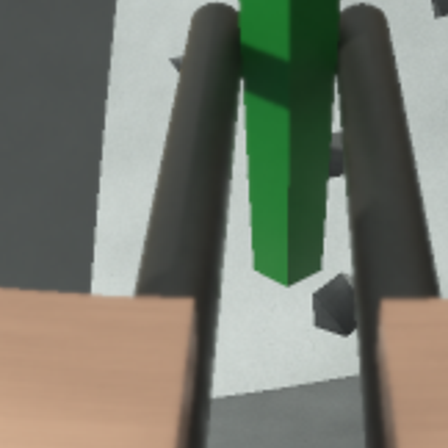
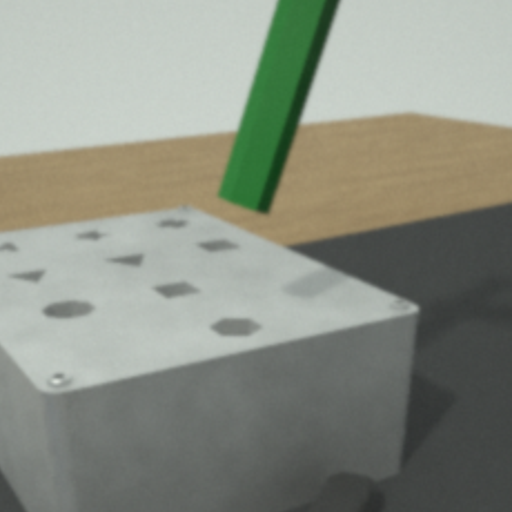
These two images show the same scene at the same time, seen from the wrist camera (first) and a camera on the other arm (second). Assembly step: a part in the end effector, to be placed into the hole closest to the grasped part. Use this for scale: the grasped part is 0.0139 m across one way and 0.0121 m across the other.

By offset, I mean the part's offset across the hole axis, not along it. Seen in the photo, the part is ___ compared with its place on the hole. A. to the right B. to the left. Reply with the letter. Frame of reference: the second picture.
A
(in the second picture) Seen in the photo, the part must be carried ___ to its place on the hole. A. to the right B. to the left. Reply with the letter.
B
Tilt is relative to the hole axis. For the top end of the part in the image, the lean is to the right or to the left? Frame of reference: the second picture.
right
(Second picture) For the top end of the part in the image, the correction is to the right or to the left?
left
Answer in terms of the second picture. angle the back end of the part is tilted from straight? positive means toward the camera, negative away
-8.3°
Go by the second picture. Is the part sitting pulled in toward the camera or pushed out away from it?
Pulled in toward the camera, 3.5 mm.
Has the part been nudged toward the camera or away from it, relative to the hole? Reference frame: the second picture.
Toward it
